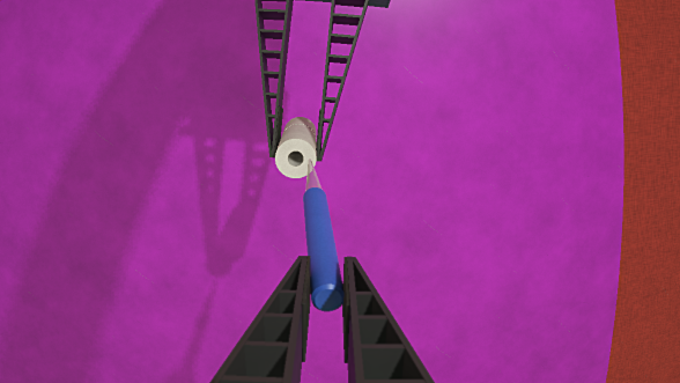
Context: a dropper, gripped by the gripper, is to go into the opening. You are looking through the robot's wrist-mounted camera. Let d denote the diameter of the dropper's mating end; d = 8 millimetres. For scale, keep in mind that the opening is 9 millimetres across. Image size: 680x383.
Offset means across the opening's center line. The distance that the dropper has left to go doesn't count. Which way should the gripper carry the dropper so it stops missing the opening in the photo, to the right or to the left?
It should carry it to the left.
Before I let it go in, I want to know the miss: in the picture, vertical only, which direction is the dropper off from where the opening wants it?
Up
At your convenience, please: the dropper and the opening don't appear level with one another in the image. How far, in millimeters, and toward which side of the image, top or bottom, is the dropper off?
Toward the top, 5.8 mm
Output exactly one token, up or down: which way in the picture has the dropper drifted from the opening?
up
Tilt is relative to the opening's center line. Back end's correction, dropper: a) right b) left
b
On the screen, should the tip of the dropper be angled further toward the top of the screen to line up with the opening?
No
